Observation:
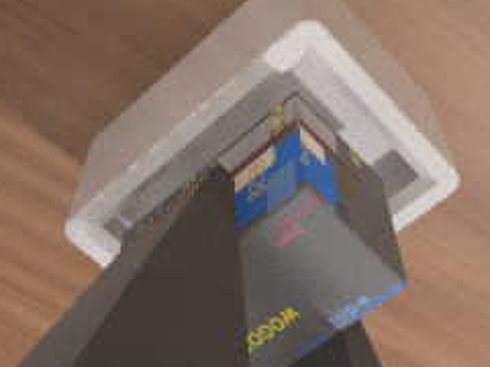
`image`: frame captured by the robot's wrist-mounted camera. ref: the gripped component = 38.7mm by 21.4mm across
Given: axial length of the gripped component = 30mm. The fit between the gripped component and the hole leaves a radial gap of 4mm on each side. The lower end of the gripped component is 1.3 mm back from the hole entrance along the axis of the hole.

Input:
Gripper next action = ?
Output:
It's lined up and straight, so slide it straight in.
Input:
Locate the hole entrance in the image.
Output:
(258, 208)
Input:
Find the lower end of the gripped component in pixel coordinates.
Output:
(250, 205)
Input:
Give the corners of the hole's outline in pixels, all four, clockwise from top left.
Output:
(99, 233), (306, 59), (422, 182), (218, 331)
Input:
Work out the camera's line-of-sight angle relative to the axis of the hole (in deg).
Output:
31.3
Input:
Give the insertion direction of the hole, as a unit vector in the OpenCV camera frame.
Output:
[0.00, -0.54, 0.84]
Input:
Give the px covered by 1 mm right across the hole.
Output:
5.9
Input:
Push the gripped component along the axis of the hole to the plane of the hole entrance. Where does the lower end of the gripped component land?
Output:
(250, 201)
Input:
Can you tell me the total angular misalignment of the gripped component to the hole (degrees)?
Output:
0.0
